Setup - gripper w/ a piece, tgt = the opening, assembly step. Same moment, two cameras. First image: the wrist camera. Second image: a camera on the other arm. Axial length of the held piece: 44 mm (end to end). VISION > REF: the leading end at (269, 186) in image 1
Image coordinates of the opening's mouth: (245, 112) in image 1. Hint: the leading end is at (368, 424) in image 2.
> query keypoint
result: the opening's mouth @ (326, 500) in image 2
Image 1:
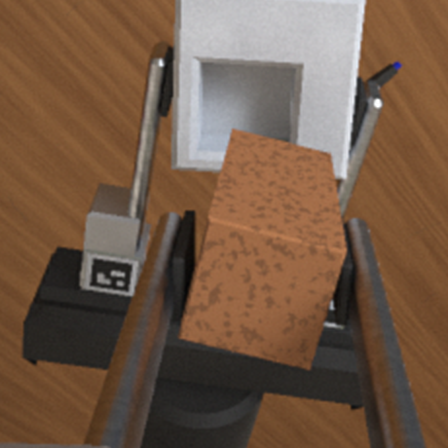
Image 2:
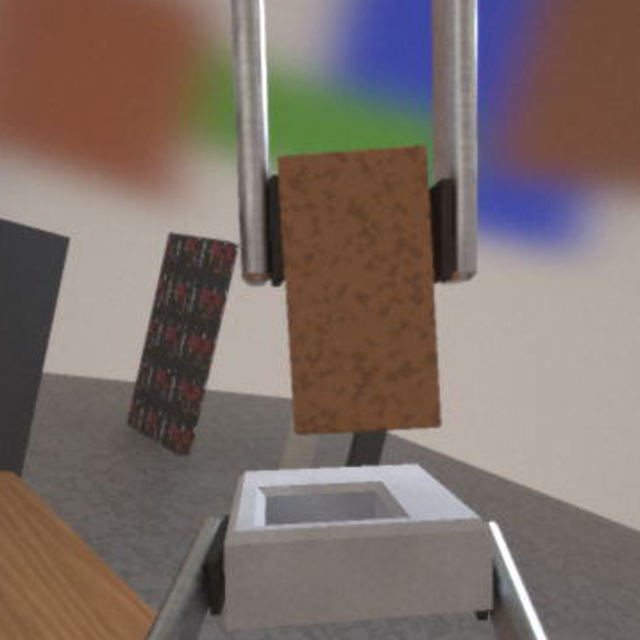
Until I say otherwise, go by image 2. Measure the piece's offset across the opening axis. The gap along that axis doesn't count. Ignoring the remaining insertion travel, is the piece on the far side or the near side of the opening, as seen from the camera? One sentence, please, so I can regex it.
It is on the near side.

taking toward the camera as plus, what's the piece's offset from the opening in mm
+10.5 mm

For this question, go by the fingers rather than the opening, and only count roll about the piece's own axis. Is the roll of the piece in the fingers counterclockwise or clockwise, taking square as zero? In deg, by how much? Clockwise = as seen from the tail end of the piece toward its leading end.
12 degrees clockwise

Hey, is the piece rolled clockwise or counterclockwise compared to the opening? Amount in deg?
10 degrees clockwise

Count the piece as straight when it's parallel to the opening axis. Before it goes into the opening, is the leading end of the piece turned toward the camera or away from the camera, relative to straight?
toward

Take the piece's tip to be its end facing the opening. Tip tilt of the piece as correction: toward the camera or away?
As correction, the tip should be tilted 2° away from the camera.

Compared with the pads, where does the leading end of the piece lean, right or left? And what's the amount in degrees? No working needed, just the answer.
2 degrees right

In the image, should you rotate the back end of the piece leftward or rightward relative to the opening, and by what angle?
Rightward, 3°
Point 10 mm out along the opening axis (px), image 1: (243, 127)
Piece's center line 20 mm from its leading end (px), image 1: (265, 227)
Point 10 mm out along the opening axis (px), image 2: (325, 450)
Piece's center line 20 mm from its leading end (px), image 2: (362, 310)
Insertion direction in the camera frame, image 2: [0.01, 1.00, 0.08]
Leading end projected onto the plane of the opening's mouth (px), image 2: (370, 515)
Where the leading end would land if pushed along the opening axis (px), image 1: (269, 156)

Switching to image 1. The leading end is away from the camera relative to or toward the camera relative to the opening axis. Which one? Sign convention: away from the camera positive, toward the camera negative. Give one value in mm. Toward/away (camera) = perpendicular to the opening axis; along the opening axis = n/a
11.5

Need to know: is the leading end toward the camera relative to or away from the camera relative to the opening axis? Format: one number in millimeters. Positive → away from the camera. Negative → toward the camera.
11.5
